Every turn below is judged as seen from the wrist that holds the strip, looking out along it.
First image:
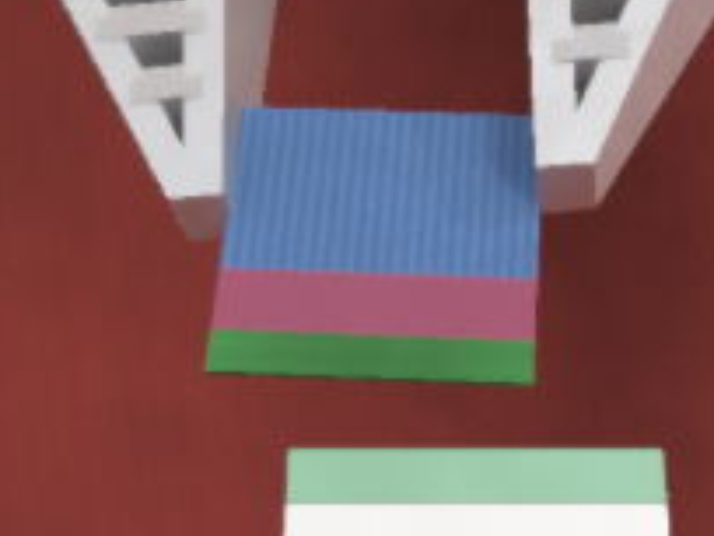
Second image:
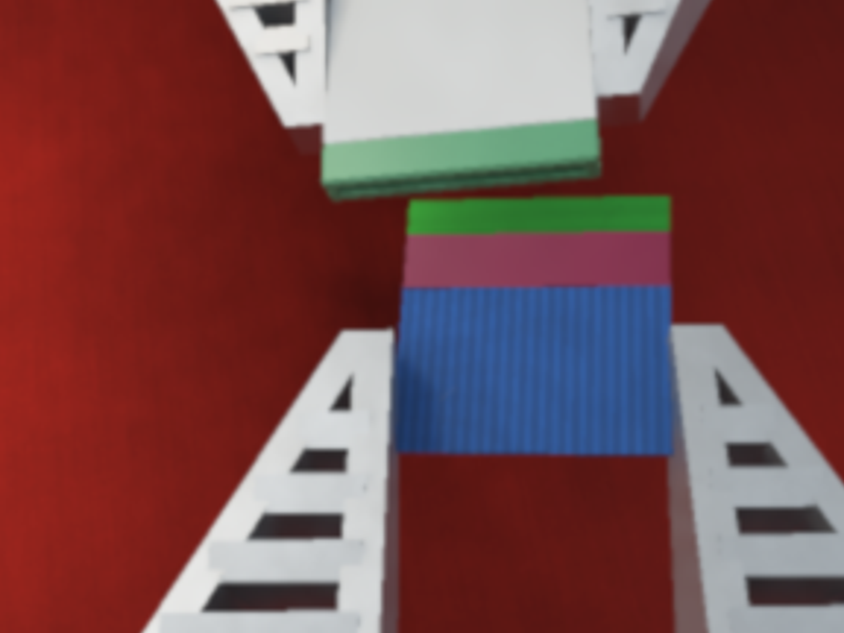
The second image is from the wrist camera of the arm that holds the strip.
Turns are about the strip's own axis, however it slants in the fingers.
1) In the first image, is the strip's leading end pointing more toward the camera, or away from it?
Toward
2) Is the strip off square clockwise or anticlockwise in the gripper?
Anticlockwise
